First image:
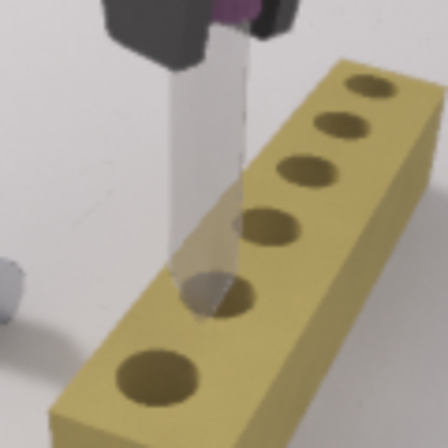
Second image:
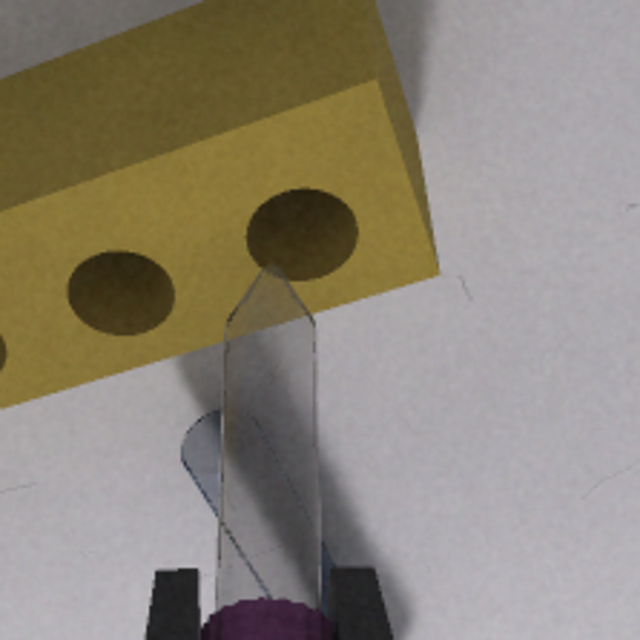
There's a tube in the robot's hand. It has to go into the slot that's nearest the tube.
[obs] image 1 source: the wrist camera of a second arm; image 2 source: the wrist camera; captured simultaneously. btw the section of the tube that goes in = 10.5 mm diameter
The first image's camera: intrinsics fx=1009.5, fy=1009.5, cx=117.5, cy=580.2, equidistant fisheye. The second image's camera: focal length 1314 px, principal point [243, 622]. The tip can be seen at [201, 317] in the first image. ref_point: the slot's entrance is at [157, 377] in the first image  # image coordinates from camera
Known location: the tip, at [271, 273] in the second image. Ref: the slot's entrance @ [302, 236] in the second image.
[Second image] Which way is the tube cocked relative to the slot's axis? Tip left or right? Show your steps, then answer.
Tip at [271, 273]
30 mm back along its center line: [269, 471]
If it were straight, that would be at [280, 461]
The difference has a component of 12.3 px left
At about 9.49 px/mm, that's 12.3 / 9.49 = 1.3 mm
Its tail end leans asin(1.3 / 30) = 2° that way, so its tip points right
Answer: Right

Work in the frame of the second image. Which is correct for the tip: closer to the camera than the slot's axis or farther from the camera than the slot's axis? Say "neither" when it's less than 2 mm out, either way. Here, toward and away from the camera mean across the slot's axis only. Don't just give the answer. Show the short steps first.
The second image: tip at [271, 273], slot at [302, 236]
The first image: tip at [201, 317], slot at [157, 377]
Let g be the gap along the axis, d the offset away from the second image's camera, and s the offset to the right in the second image
s ≈ -4.1 mm
In the second image it looks 3.9 mm out along the axis: 0.61 g + 0.79 d + 0.02 s = 3.9
In the first image it looks 6.8 mm across the axis (right is positive): -0.75 d - 0.66 s = 6.8
Solving: g = 13.6 mm, d = -5.5 mm
Answer: Closer

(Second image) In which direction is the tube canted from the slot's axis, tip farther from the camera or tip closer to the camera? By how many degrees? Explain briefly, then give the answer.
Tip at [271, 273]
30 mm back along its center line: [269, 471]
If it were straight, that would be at [280, 461]
The difference has a component of 9.6 px farther from the camera
At about 6.47 px/mm, that's 9.6 / 6.47 = 1.5 mm
Its tail end leans asin(1.5 / 30) = 3° that way, so its tip points closer to the camera
Answer: Closer, 3 degrees
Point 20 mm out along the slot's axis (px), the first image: [158, 282]
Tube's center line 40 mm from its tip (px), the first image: [207, 81]
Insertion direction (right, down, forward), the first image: [0.02, 0.59, 0.81]
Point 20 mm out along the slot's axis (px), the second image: [310, 343]
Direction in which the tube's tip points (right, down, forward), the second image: [0.02, -0.84, 0.54]
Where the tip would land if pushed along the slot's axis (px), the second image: [267, 202]
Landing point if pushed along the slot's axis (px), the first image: [198, 380]

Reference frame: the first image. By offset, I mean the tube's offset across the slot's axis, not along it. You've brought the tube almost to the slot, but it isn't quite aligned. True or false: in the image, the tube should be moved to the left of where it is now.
True

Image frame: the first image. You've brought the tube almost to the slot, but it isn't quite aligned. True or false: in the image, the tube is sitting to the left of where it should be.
False
